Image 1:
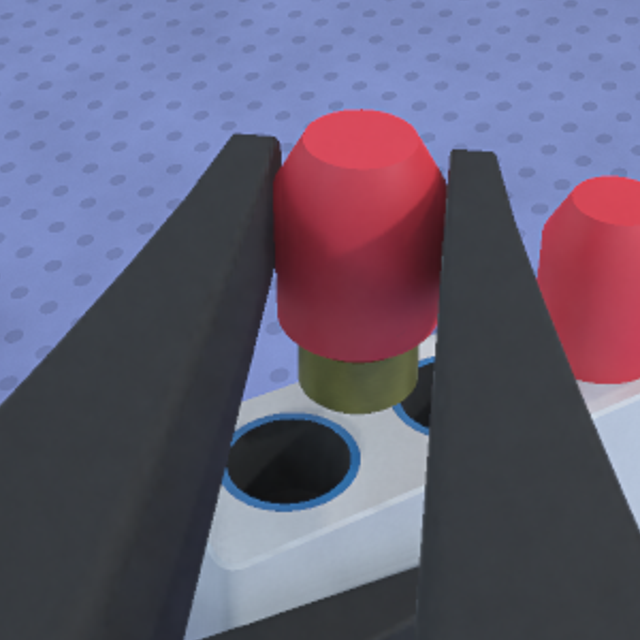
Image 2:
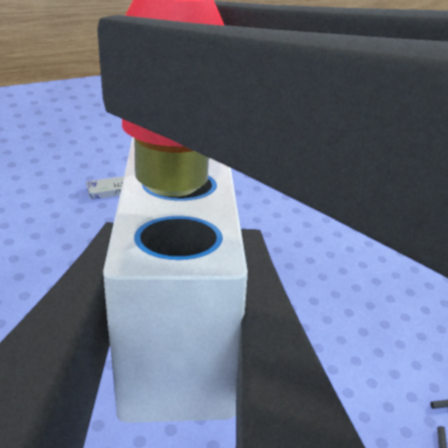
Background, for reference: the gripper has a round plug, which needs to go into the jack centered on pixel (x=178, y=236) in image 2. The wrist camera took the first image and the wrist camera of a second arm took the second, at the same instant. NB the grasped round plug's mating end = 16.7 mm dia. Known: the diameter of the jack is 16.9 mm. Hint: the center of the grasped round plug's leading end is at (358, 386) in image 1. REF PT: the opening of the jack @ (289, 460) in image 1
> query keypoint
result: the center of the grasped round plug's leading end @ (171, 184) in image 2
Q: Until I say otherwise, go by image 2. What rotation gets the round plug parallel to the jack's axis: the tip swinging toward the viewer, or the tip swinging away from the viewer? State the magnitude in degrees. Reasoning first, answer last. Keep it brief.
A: Tip at (171, 184)
30 mm back along its center line: (174, 50)
If it were straight, that would be at (169, 49)
The difference has a component of 0.9 px toward the viewer
At about 1.14 px/mm, that's 0.9 / 1.14 = 0.8 mm
Its back end leans asin(0.8 / 30) = 2° that way, so its tip points away from the viewer
=> Toward, 2 degrees
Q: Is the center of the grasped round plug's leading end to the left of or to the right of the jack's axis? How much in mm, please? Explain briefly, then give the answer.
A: Tip at (171, 184), jack at (178, 236)
Gap along the axis ≈ 7.1 mm
Pushed straight in, it lands at (171, 212)
Its miss has a component of 6.7 px to the left
Scale that way ≈ 4.4 px/mm
Offset = 6.7 / 4.4 = 1.5 mm
=> Left, 1.5 mm
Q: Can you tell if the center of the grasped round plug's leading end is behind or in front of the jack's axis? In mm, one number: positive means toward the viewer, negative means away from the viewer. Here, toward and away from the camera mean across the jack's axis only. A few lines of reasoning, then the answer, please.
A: Image 2: tip at (171, 184), jack at (178, 236)
Image 1: tip at (358, 386), jack at (289, 460)
Let g be the gap along the axis, d the offset away from image 2's camera, and s the offset to the right in image 2
s ≈ -1.5 mm
In image 2 it looks 12.0 mm out along the axis: 0.87 g + 0.5 d = 12.0
In image 1 it looks 9.7 mm across the axis (right is positive): 0.89 d + 0.45 s = 9.7
Solving: g = 7.1 mm, d = 11.7 mm
=> -11.7
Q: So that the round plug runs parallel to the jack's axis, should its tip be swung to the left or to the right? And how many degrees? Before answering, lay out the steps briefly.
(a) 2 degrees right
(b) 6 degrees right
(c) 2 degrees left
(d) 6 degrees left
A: Tip at (171, 184)
30 mm back along its center line: (174, 50)
If it were straight, that would be at (169, 49)
The difference has a component of 4.3 px to the right
At about 4.99 px/mm, that's 4.3 / 4.99 = 0.9 mm
Its back end leans asin(0.9 / 30) = 2° that way, so its tip points to the left
=> a
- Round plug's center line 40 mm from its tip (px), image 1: (361, 142)
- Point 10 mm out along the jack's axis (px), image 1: (288, 404)
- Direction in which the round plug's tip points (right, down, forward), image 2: [-0.10, 0.83, 0.55]
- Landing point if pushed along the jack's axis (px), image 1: (357, 424)
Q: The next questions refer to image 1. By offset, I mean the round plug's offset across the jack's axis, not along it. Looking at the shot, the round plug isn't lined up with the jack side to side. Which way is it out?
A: Right
